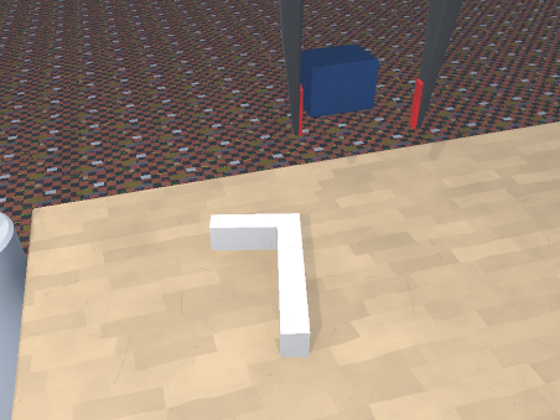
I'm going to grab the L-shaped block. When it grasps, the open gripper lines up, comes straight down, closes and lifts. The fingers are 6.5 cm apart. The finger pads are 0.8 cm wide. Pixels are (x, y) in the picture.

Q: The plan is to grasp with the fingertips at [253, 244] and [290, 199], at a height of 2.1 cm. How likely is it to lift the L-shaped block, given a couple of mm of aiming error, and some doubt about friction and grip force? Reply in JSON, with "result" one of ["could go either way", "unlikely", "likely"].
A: {"result": "could go either way"}
